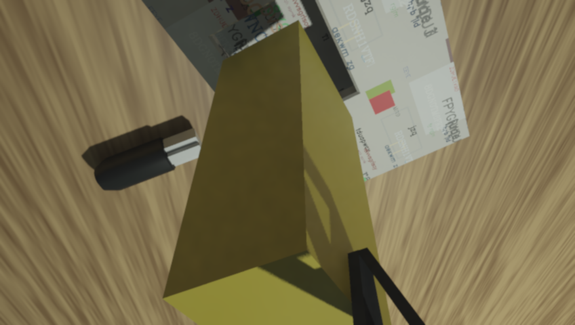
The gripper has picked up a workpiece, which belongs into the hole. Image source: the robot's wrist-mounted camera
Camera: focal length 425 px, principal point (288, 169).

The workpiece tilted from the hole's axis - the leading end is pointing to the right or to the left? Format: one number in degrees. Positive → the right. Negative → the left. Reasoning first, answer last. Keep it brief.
Leading end at (290, 90)
50 mm back along its center line: (290, 207)
If it were straight, that would be at (326, 216)
The difference has a component of 30.5 px to the left
At about 4.38 px/mm, that's 30.5 / 4.38 = 7.0 mm
Its tail end leans asin(7.0 / 50) = 8° that way, so its leading end points to the right
=> +8

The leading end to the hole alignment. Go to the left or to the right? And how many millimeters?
Right, 2.1 mm

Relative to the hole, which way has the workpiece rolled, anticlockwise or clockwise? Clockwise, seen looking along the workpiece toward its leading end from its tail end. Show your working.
Across its leading end, its midline runs from (255, 106) to (327, 72)
Matched to the hole, that would run from (254, 105) to (328, 74)
So it's rolled about 3° anticlockwise
=> Anticlockwise

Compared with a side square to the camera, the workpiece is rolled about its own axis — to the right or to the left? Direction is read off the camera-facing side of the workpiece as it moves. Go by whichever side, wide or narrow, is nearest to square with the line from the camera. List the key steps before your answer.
Across its leading end, its midline runs from (255, 106) to (327, 72)
Square to the camera, that would run from (249, 90) to (331, 90)
So it's rolled about 29° to the left
=> Left

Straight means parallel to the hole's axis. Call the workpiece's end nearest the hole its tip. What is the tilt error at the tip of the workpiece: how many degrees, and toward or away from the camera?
7° away from the camera

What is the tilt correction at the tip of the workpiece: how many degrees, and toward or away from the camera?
7° toward the camera

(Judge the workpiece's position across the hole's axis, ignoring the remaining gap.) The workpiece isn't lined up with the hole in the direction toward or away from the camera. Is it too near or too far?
Too far

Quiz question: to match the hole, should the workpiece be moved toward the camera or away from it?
Toward it
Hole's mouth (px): (290, 67)
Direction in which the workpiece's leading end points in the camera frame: [0.00, -0.66, 0.75]
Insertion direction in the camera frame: [-0.16, -0.71, 0.68]
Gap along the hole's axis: 5.5 mm
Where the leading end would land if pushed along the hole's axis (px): (287, 80)
